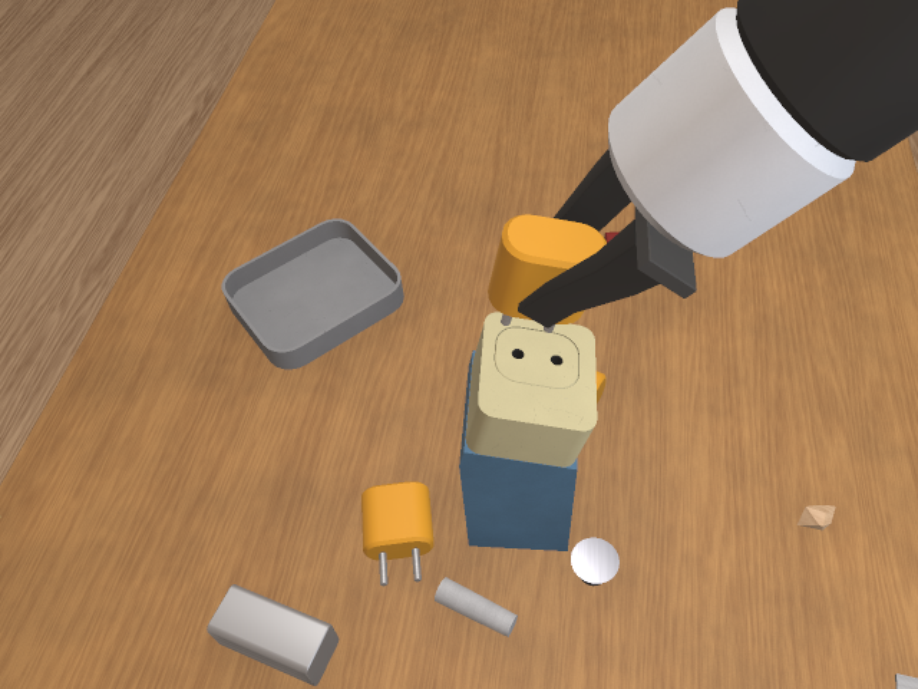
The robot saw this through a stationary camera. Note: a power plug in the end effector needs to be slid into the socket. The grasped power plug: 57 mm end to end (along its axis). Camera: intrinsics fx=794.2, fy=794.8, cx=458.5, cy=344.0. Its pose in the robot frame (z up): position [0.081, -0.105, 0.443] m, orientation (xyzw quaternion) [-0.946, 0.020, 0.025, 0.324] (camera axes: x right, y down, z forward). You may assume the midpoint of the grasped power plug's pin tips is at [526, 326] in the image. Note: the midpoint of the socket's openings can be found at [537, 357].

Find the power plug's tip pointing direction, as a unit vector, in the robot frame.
[-0.18, 0.06, -0.98]
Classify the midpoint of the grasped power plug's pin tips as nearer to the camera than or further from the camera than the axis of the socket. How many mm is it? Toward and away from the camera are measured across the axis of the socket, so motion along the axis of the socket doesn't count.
nearer, 12 mm
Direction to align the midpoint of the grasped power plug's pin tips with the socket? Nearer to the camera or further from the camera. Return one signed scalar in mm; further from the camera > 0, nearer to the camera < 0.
+12
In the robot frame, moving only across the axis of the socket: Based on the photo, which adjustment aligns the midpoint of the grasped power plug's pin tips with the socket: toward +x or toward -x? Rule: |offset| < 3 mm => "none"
+x
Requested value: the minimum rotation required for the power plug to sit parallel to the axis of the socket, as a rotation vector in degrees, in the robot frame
[-2, 2, 1]
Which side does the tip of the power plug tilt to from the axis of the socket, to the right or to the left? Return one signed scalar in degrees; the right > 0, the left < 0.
+1
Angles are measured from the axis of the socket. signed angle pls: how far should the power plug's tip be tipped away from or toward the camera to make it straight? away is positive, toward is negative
-3°
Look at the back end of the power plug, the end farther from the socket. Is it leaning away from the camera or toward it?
Toward it
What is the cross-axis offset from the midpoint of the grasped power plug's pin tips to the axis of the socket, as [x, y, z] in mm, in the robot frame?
[13.0, 7.8, -2.7]
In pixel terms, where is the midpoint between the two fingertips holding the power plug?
[534, 288]
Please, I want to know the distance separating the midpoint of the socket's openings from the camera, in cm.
38.2 cm
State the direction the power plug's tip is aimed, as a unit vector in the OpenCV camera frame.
[-0.13, 0.56, 0.82]
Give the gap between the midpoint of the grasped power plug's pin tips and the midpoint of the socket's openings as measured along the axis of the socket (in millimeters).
33 mm
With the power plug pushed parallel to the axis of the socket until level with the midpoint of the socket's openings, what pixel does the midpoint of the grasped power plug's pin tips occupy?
[511, 368]
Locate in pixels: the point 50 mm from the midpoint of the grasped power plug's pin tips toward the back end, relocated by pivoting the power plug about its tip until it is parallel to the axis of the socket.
[555, 247]
